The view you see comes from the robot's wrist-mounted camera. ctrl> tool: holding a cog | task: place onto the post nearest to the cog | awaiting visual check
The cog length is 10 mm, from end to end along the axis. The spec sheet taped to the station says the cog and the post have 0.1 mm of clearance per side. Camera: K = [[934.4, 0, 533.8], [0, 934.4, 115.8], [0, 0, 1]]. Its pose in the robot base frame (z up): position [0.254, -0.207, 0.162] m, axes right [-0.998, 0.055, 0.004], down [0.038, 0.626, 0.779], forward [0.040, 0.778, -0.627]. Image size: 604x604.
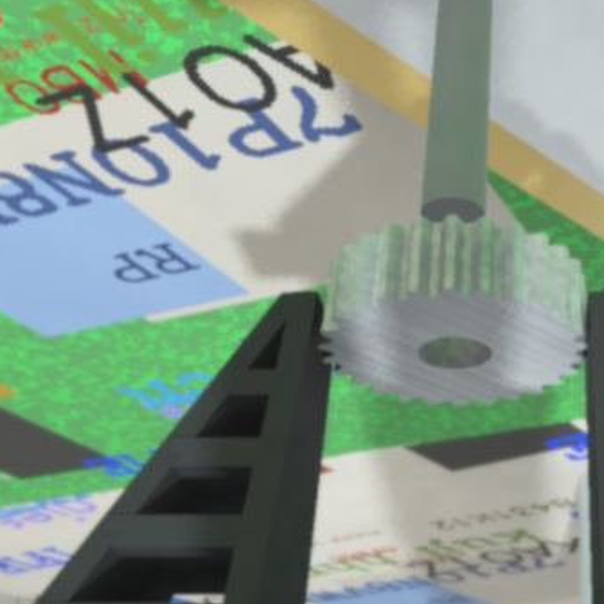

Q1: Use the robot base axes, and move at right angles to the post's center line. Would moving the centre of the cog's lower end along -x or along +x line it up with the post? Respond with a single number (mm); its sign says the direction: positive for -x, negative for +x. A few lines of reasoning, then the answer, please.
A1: Move right ≈ -1.1 mm, along [-0.99, 0.15, 0.00]
Move to the far side ≈ -0.9 mm, along [0.15, 0.99, 0.00]
x: -1.1 × -0.99 + -0.9 × 0.15 = 1.0 mm
=> -1.0
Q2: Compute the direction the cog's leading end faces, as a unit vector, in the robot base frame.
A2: [0.01, 0.00, -1.00]
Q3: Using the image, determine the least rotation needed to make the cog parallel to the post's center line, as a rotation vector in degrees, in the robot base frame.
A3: [0, 1, 0]
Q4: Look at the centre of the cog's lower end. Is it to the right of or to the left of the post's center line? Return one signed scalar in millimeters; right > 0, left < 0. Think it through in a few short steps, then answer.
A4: Leading end at (457, 284), post at (452, 215)
Gap along the axis ≈ 10.0 mm
Pushed straight on, it lands at (461, 219)
Its miss has a component of 8.4 px right
Scale that way ≈ 7.33 px/mm
Offset = 8.4 / 7.33 = 1.1 mm
=> 1.1
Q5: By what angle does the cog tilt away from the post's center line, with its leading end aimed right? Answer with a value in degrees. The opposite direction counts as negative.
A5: -1
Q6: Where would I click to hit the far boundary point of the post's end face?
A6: (452, 232)
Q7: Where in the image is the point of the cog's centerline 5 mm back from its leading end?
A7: (456, 319)
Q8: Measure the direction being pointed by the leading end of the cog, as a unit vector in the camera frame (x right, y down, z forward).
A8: [-0.02, -0.78, 0.63]
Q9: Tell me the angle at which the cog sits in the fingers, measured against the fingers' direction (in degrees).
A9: 1°
